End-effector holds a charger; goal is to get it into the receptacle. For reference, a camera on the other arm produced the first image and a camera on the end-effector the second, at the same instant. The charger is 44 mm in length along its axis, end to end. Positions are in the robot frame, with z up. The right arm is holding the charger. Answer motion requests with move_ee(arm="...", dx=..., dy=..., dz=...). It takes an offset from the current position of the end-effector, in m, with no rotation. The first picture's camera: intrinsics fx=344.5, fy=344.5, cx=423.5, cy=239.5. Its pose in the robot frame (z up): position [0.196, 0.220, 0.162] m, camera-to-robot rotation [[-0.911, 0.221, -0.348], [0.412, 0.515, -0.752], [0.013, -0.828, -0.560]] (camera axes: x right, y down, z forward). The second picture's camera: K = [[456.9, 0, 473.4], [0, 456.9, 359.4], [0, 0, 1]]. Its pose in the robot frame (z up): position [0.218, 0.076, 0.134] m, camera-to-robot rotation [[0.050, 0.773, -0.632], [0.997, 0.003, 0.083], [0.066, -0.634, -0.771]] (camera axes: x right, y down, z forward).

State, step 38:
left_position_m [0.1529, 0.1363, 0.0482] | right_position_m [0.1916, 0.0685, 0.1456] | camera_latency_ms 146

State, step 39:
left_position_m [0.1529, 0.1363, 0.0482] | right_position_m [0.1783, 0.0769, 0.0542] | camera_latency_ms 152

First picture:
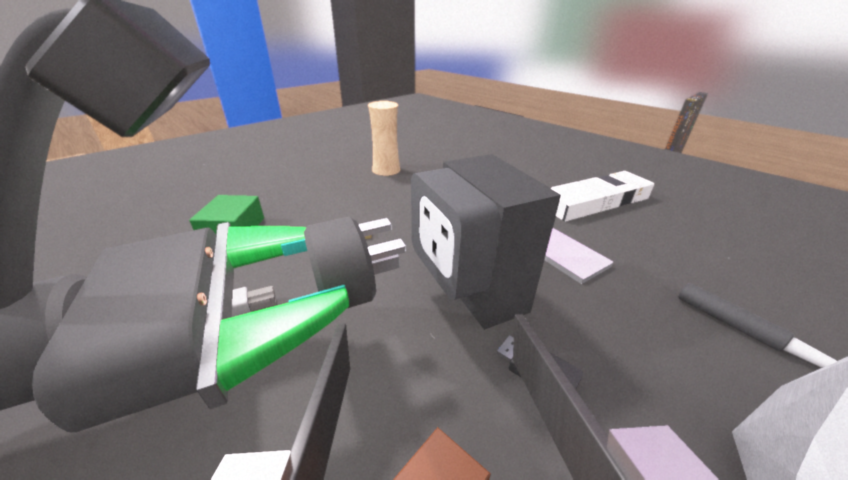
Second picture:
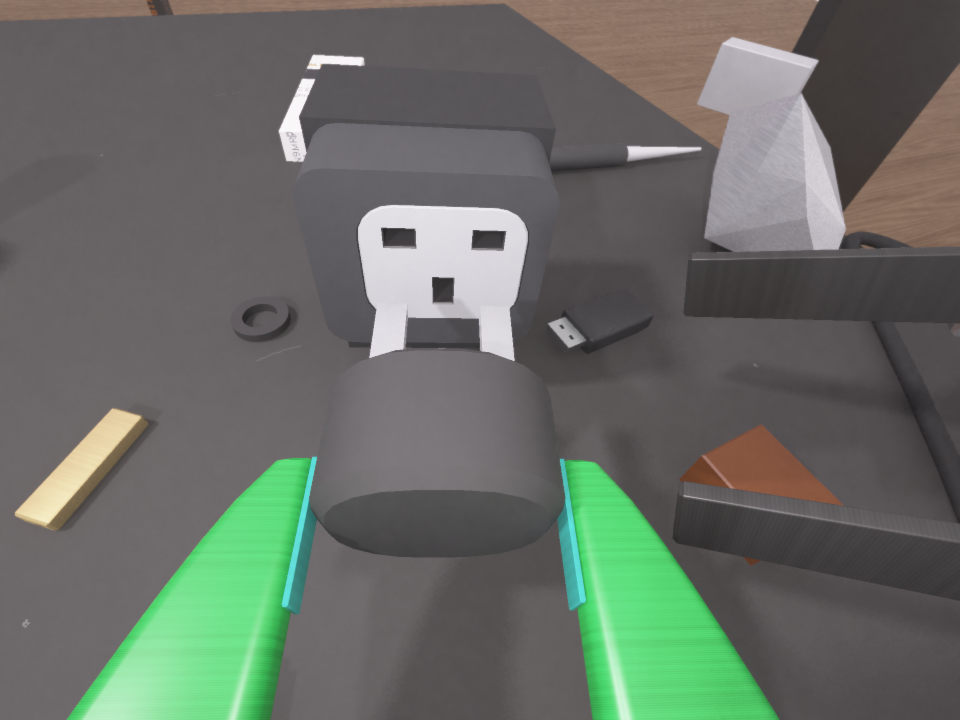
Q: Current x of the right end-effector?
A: 0.1783
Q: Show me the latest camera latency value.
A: 152 ms
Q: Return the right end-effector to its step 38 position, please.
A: move_ee(arm="right", dx=0.0133, dy=-0.0084, dz=0.0914)
